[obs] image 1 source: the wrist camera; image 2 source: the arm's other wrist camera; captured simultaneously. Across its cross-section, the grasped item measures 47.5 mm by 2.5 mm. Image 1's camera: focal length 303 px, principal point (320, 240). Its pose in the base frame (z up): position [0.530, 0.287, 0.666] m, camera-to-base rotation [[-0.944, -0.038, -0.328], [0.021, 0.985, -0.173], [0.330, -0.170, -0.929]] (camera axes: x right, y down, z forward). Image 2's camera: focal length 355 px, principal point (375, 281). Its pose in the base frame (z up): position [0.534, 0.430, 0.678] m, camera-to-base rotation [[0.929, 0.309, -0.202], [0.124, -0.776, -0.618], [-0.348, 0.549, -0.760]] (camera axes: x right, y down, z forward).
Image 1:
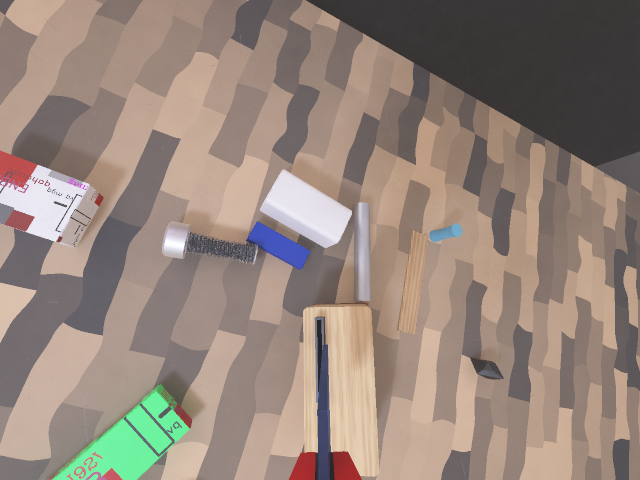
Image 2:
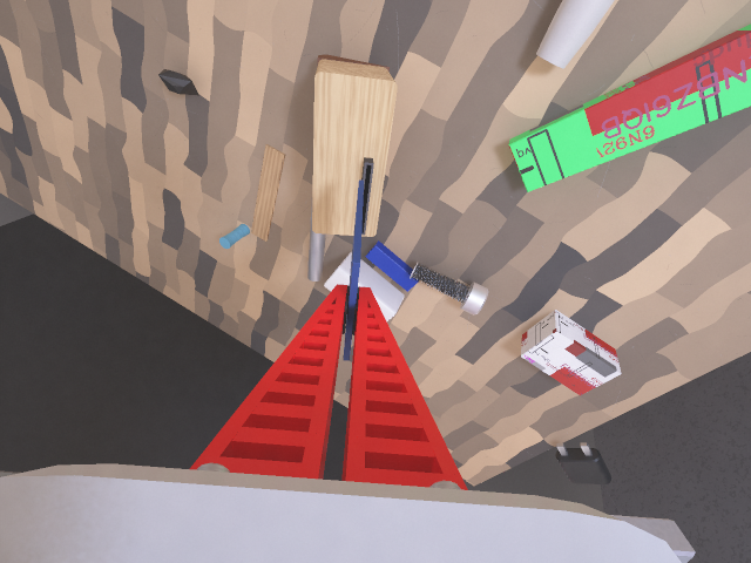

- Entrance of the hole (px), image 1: (319, 359)
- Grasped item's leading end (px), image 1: (326, 396)
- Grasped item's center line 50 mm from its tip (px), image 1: (325, 456)
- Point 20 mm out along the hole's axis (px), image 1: (316, 367)
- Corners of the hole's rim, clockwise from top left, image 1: (316, 319), (321, 319), (323, 400), (318, 400)
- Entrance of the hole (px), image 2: (364, 201)
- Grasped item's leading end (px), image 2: (357, 223)
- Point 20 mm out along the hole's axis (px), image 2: (366, 216)
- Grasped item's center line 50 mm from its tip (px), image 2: (353, 277)
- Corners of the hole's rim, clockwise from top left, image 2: (366, 164), (371, 165), (363, 233), (359, 233)
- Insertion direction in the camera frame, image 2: [-0.08, -0.63, 0.77]
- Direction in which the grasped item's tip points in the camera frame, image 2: [-0.01, -0.59, 0.81]
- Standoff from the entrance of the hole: 43 mm
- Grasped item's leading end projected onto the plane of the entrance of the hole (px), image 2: (354, 188)
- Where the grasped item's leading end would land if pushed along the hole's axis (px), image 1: (332, 372)
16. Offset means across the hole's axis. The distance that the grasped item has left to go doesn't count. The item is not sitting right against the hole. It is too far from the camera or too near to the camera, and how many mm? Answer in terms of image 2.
Too near to the camera, by 9 mm.
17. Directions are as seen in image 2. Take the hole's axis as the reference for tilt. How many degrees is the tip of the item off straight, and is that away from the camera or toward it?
3°, away from the camera
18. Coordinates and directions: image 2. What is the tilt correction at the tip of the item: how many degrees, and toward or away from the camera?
3° toward the camera
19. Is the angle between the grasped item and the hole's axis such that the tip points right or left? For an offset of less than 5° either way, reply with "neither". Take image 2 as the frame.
neither
